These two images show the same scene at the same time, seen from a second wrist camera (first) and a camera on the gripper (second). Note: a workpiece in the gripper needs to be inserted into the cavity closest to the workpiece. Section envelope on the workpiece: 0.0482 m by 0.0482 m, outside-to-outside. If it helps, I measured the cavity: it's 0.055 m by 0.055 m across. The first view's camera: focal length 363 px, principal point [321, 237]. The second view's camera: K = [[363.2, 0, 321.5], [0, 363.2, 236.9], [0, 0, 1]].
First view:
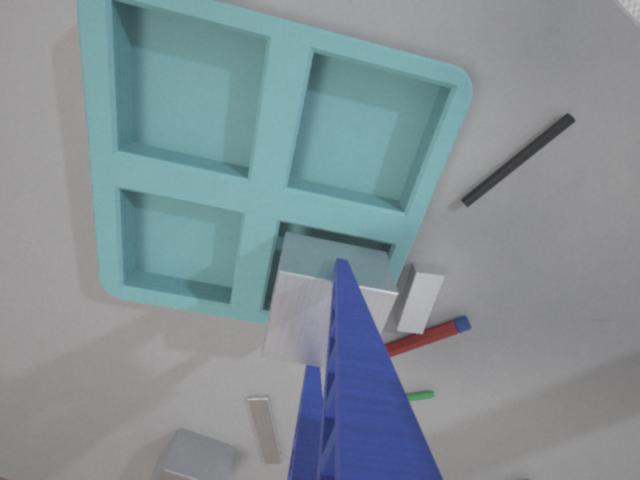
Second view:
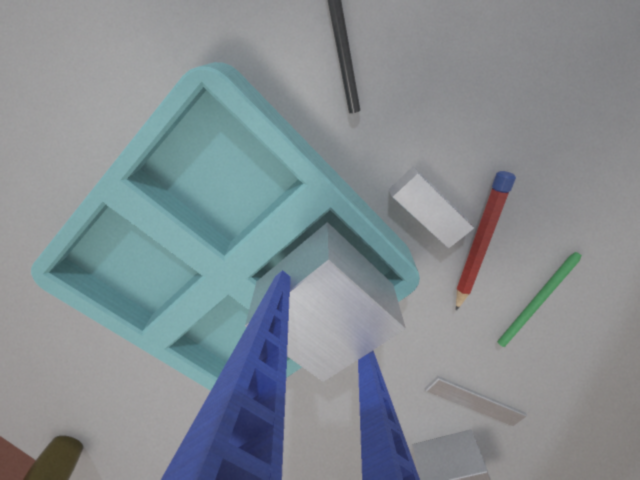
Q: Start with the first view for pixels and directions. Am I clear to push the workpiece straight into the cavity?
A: Yes. It's lined up and straight, so slide it straight in.
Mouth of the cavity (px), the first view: [323, 280]
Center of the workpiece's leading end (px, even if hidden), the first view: [324, 282]
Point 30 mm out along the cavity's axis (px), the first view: [324, 321]
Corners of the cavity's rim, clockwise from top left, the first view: [279, 222], [392, 245], [360, 329], [262, 311]
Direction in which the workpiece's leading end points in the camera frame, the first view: [0.00, -0.49, 0.87]
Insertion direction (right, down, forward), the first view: [0.00, -0.49, 0.87]
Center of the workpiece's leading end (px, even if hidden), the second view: [325, 282]
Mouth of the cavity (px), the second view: [327, 280]
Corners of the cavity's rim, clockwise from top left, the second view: [250, 278], [330, 211], [403, 282], [324, 336]
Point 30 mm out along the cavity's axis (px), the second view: [328, 321]
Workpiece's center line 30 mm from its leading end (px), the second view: [325, 324]
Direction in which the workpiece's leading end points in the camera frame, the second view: [0.00, -0.49, 0.87]
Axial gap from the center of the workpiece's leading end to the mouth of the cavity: 3.9 mm
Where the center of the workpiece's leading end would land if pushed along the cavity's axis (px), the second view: [324, 278]
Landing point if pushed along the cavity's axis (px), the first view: [324, 277]
